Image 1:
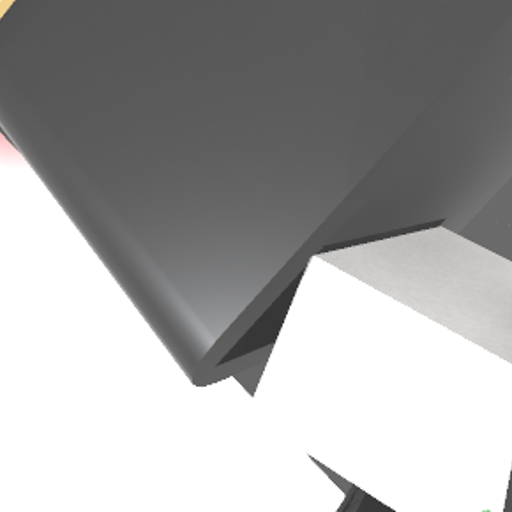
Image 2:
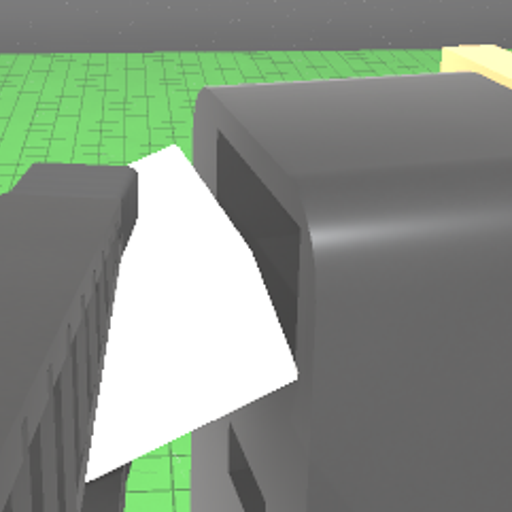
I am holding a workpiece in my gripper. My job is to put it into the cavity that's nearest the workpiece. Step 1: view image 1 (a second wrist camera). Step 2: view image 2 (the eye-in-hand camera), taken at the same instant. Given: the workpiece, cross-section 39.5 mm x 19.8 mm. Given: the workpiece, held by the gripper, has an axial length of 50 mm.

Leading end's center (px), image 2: (231,246)
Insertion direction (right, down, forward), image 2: [0.97, -0.06, 0.23]

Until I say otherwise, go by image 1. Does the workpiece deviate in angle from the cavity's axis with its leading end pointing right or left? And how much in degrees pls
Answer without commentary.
Left, 18.3 deg
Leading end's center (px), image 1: (358,302)
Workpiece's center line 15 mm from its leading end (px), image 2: (135,291)
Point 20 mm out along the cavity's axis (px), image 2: (116,250)
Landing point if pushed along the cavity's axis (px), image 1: (341,282)

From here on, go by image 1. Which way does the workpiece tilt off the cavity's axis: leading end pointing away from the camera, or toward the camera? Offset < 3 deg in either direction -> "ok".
Away

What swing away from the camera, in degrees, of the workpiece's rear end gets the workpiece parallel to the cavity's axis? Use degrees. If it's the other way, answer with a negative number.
+10.1

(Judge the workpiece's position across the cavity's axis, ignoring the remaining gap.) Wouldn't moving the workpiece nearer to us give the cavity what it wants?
No
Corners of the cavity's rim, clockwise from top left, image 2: (217,127), (300,228), (294,375), (215,242)
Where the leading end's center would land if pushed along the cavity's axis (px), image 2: (256,244)
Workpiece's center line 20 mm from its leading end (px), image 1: (485,373)
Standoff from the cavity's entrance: 4 mm
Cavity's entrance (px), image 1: (349,280)
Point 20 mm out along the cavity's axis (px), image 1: (443,390)
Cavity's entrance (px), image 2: (251,236)

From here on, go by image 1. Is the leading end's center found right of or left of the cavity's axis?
Left

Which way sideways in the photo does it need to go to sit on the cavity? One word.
right
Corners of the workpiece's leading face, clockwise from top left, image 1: (310,256), (436,228), (392,334), (249,407)
